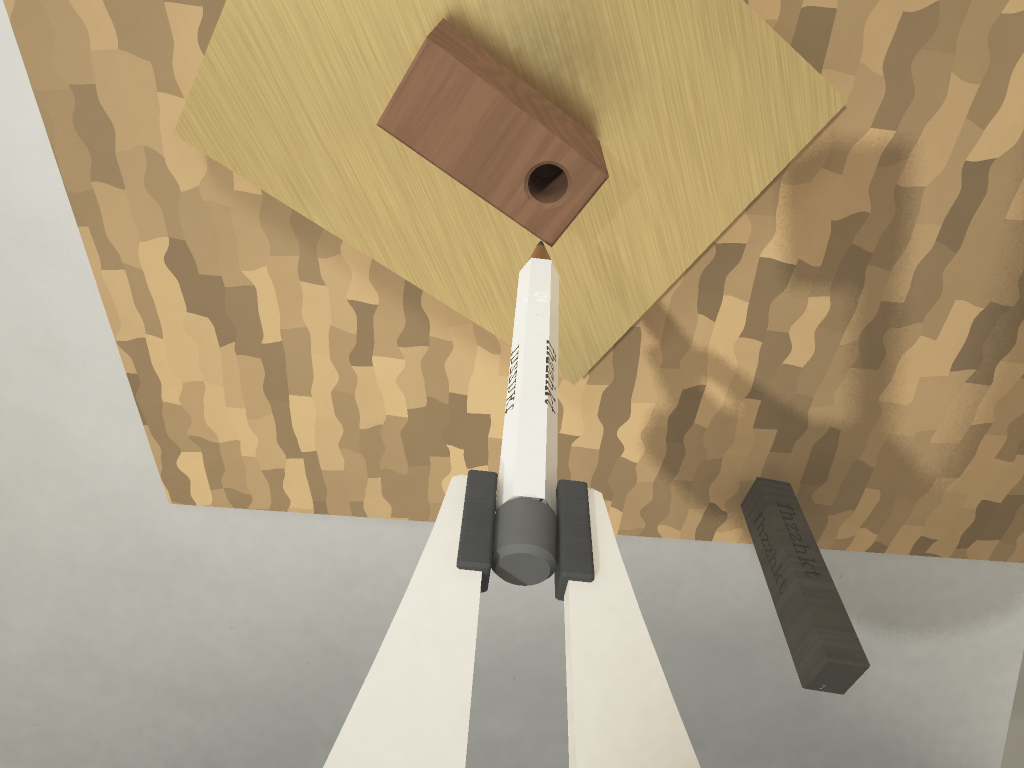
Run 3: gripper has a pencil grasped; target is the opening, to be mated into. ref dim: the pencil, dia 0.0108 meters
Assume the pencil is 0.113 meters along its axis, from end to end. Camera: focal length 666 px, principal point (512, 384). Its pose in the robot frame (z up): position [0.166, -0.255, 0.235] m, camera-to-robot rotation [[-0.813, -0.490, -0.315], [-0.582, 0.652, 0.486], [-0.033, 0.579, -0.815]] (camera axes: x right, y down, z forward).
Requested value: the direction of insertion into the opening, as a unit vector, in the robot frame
[0.00, 0.00, -1.00]
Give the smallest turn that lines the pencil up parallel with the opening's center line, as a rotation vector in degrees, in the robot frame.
[4, 1, 0]
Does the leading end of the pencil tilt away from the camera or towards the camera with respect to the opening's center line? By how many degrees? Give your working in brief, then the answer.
Leading end at (540, 242)
50 mm back along its center line: (535, 342)
If it were straight, that would be at (541, 330)
The difference has a component of 11.6 px away from the camera
At about 3.7 px/mm, that's 11.6 / 3.7 = 3.1 mm
Its tail end leans asin(3.1 / 50) = 4° that way, so its leading end points towards the camera
Answer: 4° towards
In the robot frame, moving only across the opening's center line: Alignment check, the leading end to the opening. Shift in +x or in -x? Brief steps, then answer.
Move right ≈ 2.3 mm, along [-0.79, -0.62, 0.00]
Move away from the camera ≈ -15.6 mm, along [-0.62, 0.79, 0.00]
x: 2.3 × -0.79 + -15.6 × -0.62 = 7.9 mm
Answer: +x
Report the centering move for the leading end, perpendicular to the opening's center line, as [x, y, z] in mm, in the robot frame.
[7.8, -13.7, 0.0]
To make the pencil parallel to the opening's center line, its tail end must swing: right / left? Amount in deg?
2° right
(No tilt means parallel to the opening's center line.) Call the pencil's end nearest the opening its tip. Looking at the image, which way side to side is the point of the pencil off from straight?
Right
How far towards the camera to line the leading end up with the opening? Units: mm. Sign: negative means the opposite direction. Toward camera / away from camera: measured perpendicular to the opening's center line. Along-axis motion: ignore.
+15.6
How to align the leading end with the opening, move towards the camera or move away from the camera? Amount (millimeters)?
15.6 mm towards
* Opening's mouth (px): (548, 185)
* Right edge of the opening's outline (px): (568, 184)
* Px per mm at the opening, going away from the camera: 3.5
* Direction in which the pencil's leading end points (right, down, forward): [0.06, -0.63, 0.77]
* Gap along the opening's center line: 3.3 mm
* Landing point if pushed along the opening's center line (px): (540, 237)
